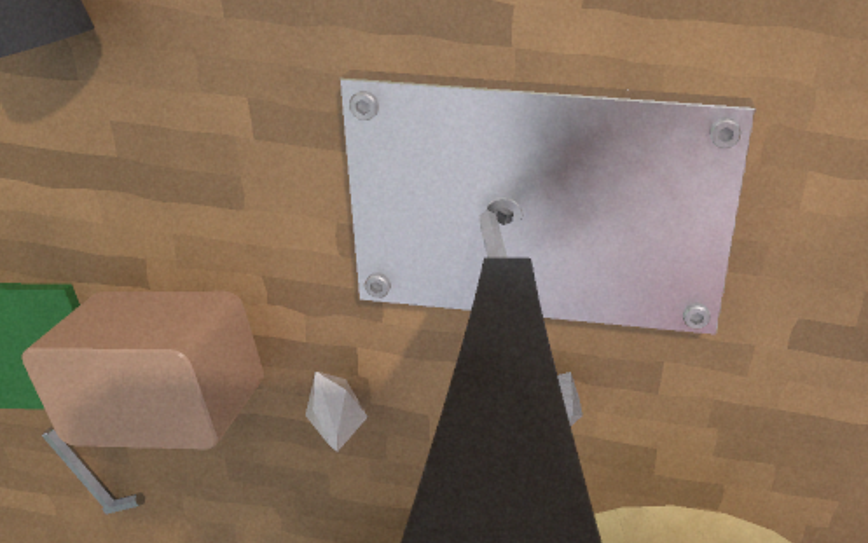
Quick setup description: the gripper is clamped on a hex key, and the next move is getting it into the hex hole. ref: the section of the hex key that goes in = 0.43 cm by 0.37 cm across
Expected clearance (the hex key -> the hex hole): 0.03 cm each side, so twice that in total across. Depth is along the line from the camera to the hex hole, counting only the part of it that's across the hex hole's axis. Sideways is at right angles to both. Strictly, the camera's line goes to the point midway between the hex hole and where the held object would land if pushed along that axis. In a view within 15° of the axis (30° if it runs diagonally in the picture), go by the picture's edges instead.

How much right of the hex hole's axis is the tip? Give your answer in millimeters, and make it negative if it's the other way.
-3.3

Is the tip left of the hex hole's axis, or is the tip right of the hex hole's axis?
left

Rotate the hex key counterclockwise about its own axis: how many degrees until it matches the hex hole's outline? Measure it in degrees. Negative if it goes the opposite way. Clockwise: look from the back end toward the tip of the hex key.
0.0

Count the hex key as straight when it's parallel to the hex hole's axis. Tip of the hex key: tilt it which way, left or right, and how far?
16.7° to the right

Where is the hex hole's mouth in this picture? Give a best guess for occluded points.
[503, 216]

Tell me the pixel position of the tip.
[487, 218]

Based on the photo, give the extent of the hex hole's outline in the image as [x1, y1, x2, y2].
[494, 206, 513, 225]

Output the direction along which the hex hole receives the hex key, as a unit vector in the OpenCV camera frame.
[0.12, -0.46, 0.88]

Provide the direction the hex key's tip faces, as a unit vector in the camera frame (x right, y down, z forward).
[-0.18, -0.48, 0.86]

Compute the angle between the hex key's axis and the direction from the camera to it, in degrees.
28.4

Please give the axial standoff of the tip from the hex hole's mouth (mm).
2.0

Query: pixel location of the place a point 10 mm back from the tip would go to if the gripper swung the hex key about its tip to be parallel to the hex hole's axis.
[478, 238]

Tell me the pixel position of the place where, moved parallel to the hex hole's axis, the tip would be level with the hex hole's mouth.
[489, 214]
